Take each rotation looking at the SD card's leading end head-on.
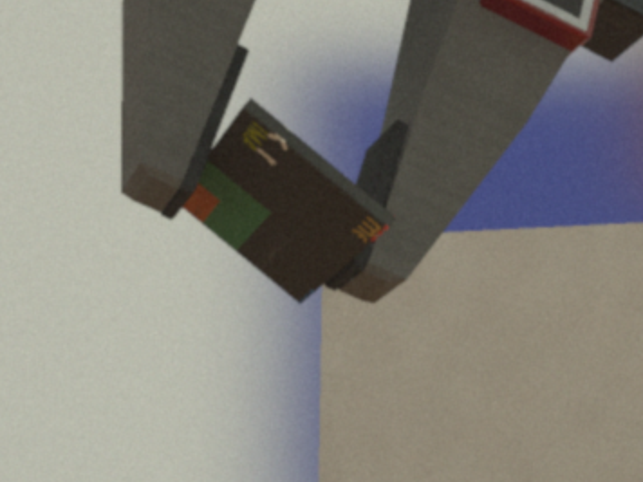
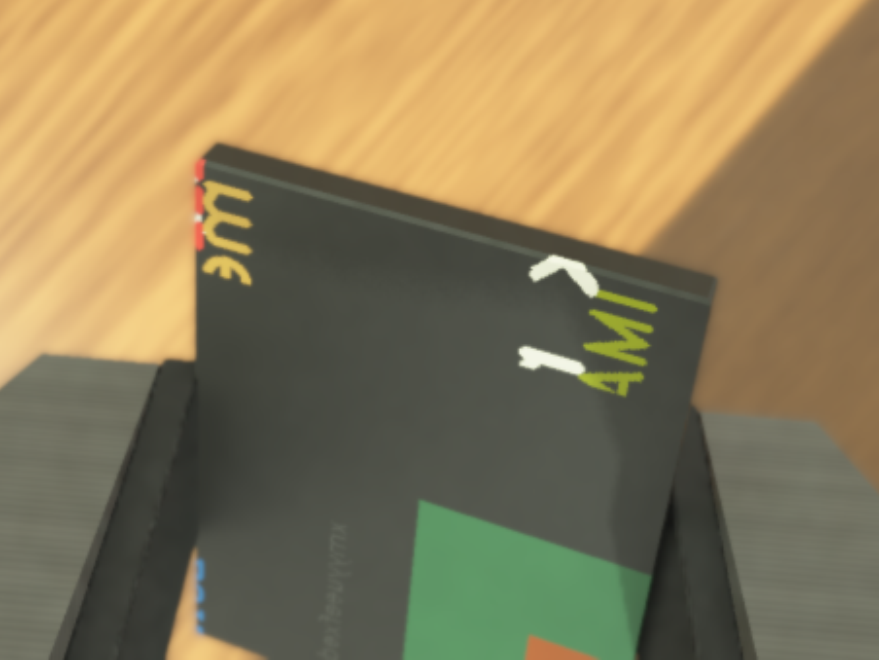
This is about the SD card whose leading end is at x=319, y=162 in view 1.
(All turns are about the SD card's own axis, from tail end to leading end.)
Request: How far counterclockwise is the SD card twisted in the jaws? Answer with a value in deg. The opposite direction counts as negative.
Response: -17
